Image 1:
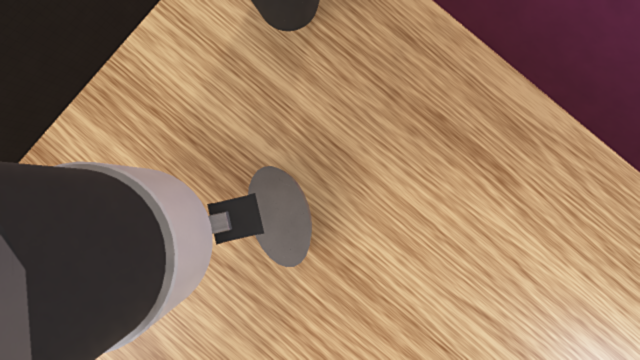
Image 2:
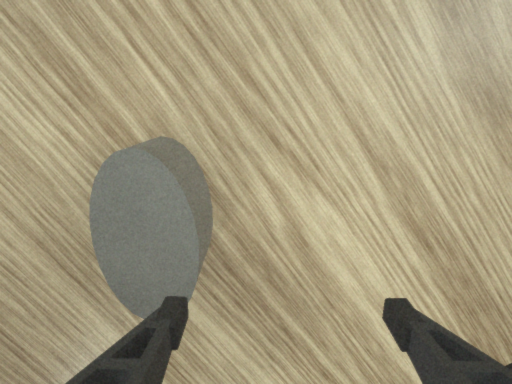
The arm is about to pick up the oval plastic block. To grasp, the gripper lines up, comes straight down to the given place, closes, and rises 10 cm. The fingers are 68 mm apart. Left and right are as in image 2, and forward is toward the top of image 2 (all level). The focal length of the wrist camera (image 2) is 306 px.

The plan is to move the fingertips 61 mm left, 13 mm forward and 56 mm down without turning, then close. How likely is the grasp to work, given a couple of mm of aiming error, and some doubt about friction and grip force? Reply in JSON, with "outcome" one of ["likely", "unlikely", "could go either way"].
{"outcome": "likely"}
